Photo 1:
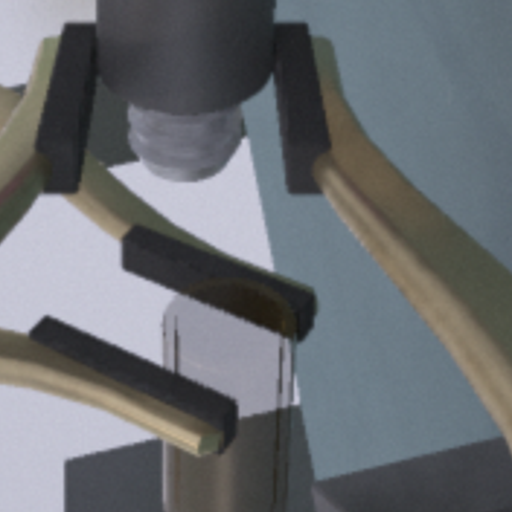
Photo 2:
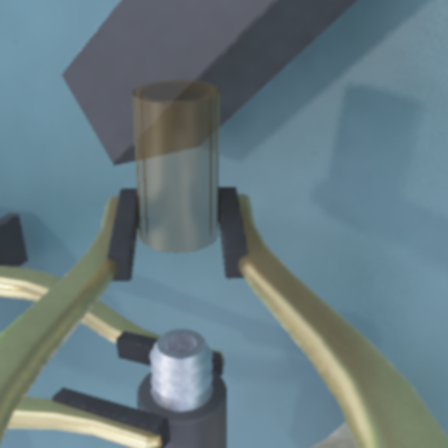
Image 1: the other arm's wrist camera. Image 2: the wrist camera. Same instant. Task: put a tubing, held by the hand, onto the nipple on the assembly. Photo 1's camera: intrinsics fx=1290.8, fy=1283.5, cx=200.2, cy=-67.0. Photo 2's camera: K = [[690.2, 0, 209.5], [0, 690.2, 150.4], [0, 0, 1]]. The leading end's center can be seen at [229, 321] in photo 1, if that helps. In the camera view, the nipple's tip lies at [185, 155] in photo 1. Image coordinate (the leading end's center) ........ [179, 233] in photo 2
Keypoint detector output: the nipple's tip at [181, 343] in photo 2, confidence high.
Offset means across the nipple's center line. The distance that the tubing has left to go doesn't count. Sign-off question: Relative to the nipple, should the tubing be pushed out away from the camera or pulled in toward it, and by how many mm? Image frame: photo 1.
Out away from the camera, 3.8 mm

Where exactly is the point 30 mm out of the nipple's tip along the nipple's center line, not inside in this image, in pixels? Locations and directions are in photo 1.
[184, 314]

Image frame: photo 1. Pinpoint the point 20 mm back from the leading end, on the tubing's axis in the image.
[227, 417]

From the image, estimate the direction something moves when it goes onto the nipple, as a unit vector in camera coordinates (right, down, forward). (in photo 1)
[0.01, -0.89, -0.45]

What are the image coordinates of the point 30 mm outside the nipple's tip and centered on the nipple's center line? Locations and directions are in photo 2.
[178, 240]

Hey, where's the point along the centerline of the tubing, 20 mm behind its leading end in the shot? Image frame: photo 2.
[177, 161]

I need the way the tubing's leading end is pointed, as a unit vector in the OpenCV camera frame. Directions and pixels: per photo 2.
[0.00, 0.93, 0.36]

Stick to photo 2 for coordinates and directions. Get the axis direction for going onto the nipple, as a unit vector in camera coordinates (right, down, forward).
[0.00, 0.93, 0.36]

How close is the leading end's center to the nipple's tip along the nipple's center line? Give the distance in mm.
27.8 mm

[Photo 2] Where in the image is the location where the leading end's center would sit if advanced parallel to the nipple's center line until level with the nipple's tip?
[181, 325]

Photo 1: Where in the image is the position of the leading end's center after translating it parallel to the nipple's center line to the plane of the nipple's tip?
[233, 172]
